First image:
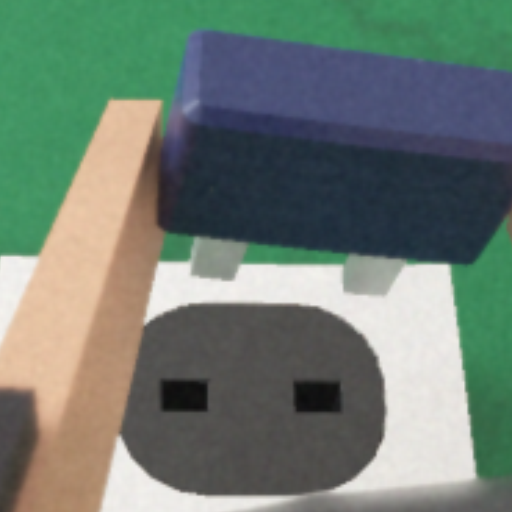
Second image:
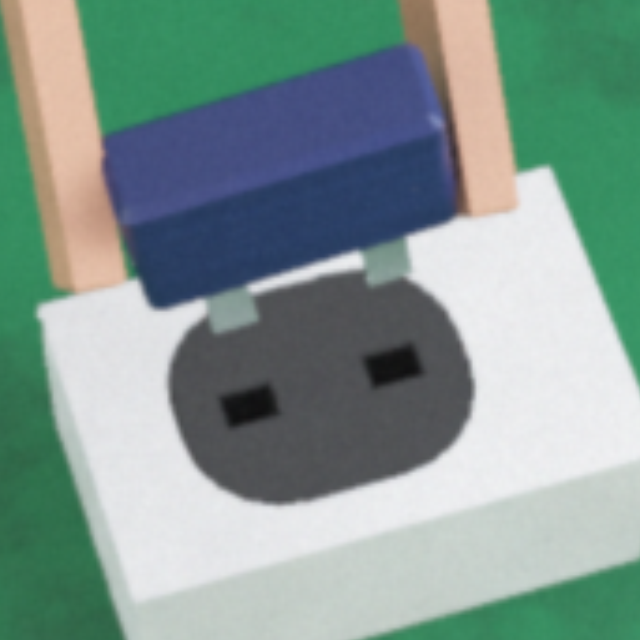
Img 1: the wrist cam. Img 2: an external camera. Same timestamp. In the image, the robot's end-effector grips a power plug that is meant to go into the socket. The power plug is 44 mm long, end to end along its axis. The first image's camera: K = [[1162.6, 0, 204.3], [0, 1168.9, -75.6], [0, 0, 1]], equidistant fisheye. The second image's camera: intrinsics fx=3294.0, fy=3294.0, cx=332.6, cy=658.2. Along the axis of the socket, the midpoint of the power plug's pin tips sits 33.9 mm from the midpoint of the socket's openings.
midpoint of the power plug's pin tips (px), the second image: x=310, y=293
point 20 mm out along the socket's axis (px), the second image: x=321, y=317
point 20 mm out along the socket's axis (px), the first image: x=262, y=342
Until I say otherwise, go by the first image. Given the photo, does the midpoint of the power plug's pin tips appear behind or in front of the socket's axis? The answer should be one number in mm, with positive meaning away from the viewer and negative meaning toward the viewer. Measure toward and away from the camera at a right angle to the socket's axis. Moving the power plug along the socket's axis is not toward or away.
3.9
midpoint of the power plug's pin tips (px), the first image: x=287, y=277
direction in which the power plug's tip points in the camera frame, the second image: [0.12, 0.37, 0.92]
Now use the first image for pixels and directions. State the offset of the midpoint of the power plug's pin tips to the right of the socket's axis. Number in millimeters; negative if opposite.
1.9
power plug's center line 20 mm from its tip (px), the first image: x=322, y=201
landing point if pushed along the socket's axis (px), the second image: x=311, y=409
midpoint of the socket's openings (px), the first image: x=252, y=396
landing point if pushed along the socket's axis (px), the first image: x=267, y=377
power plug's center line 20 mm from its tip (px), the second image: x=291, y=220
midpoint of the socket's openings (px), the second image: x=321, y=384
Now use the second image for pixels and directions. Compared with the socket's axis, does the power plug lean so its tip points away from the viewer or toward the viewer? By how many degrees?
2° away
